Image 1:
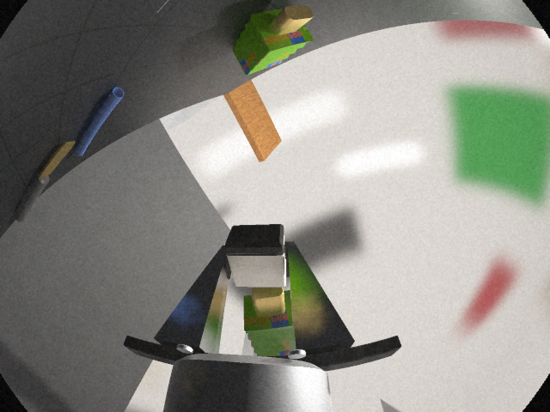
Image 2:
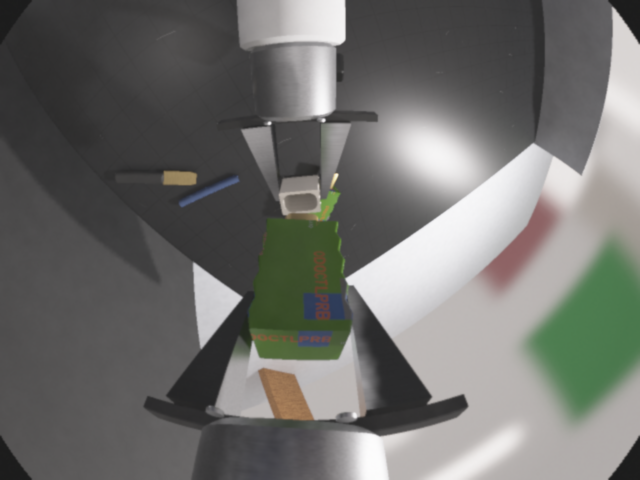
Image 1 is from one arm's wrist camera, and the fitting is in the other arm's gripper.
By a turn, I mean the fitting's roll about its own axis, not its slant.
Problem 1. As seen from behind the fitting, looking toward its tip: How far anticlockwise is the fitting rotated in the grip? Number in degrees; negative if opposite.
-9
